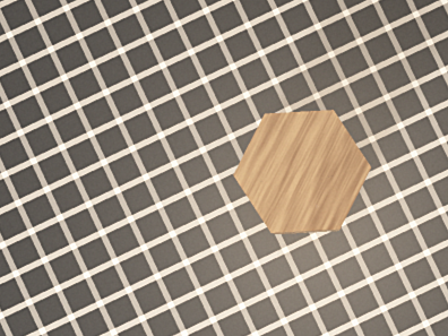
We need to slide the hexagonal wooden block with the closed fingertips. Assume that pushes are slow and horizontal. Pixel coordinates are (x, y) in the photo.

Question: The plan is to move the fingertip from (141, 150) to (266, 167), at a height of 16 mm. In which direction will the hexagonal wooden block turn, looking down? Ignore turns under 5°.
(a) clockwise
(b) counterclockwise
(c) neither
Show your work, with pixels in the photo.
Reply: In the photo, it goes mostly right.
The center of mass is at (303, 174).
The push's line passes through the center of mass.
Pushing right, through the center of mass, slides it with almost no turn.
Answer: c
